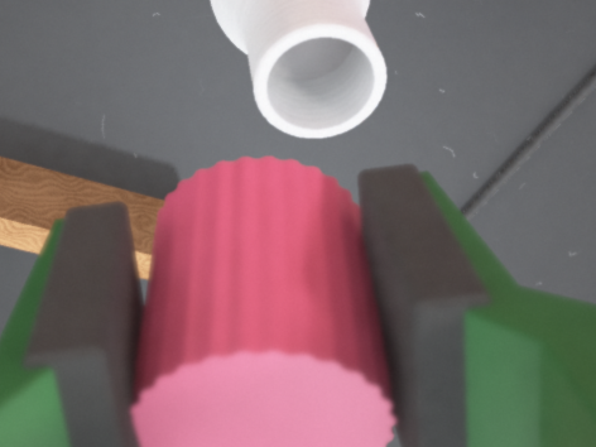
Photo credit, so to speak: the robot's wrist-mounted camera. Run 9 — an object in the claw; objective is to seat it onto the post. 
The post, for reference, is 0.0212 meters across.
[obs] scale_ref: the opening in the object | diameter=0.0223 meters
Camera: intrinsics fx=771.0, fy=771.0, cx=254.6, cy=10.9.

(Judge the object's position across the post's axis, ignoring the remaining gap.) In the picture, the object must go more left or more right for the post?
More right
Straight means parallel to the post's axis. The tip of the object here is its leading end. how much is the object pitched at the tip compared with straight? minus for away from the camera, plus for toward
+4°
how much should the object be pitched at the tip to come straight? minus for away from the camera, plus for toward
-4°
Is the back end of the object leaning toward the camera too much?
No
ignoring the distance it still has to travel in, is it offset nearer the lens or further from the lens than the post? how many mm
further from the lens, 0.7 mm
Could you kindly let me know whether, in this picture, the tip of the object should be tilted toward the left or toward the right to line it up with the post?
The tip should be tilted toward the left.
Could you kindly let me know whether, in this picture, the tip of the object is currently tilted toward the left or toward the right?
The tip is tilted toward the right.
